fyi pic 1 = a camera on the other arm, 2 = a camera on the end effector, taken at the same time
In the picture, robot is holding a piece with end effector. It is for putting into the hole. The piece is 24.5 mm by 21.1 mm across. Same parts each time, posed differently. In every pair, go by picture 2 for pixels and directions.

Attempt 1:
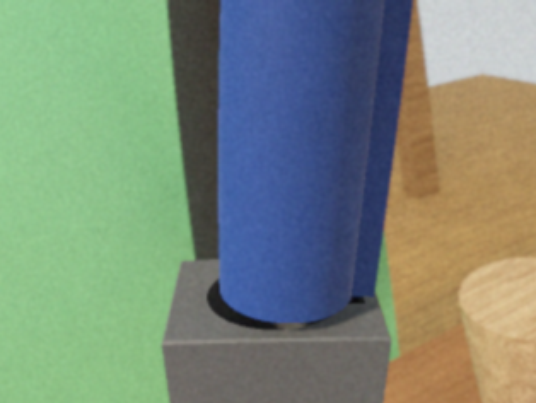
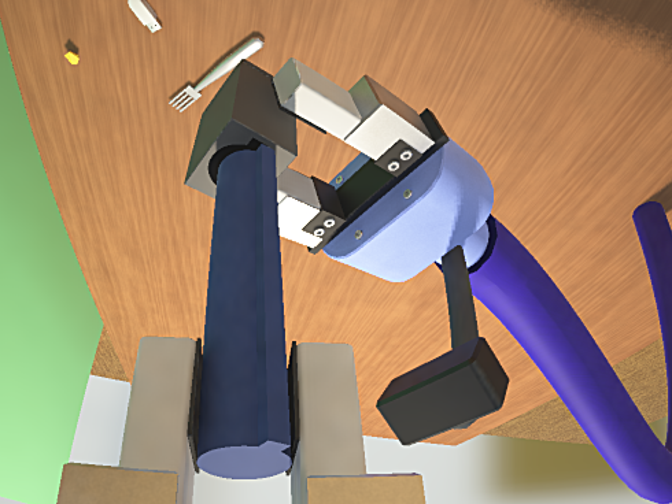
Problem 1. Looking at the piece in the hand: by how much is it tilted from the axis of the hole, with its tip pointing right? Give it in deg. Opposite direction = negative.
-2

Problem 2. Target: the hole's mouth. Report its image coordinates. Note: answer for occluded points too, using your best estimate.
x=238, y=170

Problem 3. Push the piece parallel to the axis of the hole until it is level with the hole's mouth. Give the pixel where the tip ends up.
x=247, y=170

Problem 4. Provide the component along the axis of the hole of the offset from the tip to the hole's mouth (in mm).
3 mm

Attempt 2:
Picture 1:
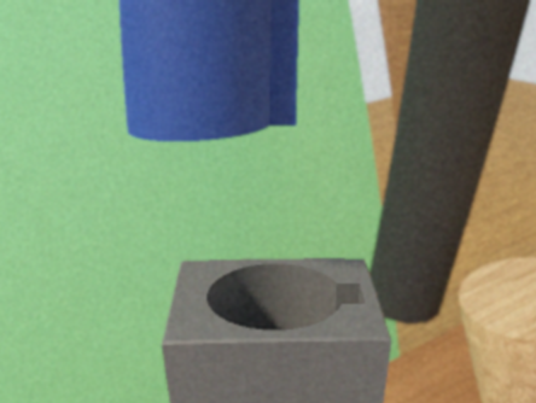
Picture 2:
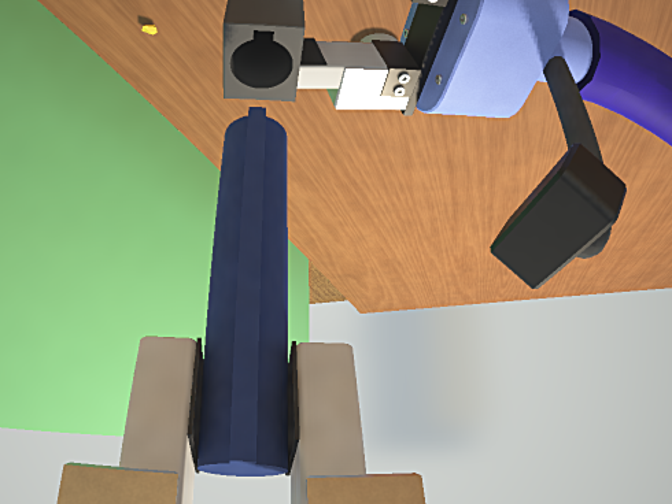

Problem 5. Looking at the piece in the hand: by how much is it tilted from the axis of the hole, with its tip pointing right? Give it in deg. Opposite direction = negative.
0

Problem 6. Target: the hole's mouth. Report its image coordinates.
x=261, y=64

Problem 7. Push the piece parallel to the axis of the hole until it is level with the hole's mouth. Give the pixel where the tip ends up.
x=258, y=87

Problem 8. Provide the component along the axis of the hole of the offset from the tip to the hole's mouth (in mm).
29 mm

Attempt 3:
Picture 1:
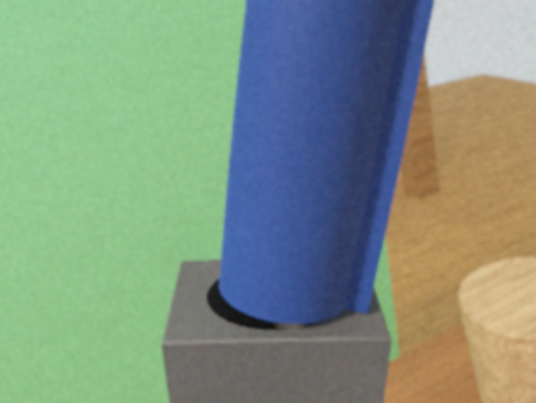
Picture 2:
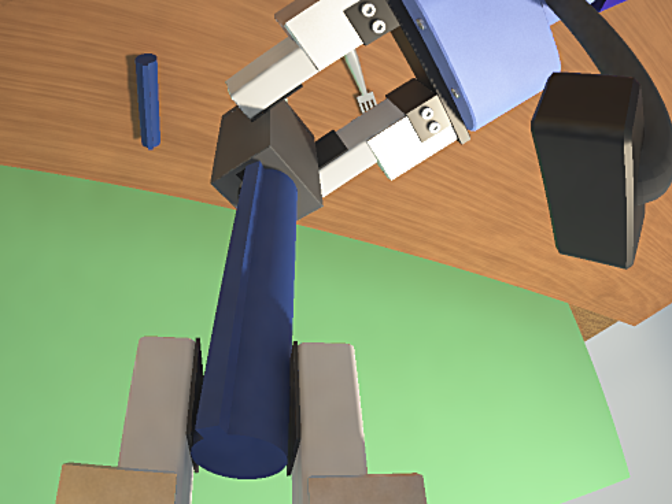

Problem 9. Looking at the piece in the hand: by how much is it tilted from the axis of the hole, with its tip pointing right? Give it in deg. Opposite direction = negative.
3

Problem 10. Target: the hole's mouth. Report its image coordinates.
x=267, y=195

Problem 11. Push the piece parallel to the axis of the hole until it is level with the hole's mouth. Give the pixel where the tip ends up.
x=268, y=190

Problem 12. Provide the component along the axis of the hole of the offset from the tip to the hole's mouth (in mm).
2 mm
